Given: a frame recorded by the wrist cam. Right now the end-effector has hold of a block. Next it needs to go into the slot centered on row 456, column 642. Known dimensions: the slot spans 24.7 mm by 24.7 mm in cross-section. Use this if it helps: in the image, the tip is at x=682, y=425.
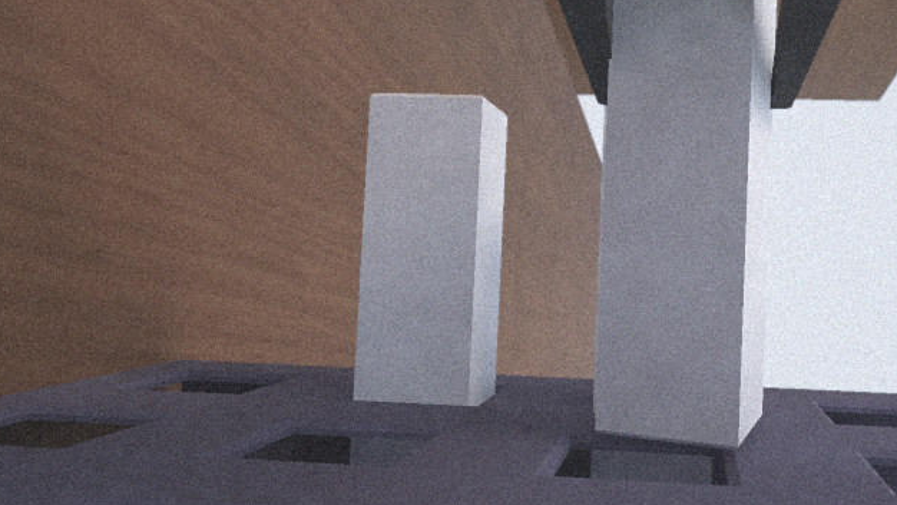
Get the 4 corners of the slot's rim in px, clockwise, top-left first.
x=571, y=434, x=723, y=442, x=730, y=483, x=546, y=472
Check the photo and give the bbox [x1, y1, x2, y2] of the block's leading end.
[600, 405, 757, 449]
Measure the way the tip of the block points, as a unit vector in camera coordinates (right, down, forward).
[-0.04, 1.00, -0.02]
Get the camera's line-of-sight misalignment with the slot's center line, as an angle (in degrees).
77°
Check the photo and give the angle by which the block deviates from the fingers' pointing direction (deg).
59°
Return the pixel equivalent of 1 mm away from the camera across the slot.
1.6
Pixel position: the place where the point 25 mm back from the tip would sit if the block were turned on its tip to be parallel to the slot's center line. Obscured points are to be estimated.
x=687, y=274
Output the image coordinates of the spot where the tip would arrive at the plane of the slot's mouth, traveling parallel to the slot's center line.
x=682, y=436
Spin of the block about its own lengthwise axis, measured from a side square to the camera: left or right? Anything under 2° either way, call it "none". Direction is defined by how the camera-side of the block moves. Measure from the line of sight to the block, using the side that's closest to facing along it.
Left
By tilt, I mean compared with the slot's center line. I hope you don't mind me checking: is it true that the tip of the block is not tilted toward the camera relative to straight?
Yes
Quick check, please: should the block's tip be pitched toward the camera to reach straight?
Yes
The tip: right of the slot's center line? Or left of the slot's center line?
Right
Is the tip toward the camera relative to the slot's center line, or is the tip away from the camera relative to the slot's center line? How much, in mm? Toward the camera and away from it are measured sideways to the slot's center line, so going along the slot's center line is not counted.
Away, 16 mm
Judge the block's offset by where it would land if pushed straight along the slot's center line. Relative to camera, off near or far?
Far
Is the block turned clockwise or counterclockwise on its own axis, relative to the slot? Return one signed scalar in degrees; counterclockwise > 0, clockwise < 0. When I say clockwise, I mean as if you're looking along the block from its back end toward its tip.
-14
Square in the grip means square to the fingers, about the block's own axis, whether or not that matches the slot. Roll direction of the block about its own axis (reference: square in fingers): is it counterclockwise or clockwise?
Clockwise
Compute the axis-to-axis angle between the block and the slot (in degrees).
3°
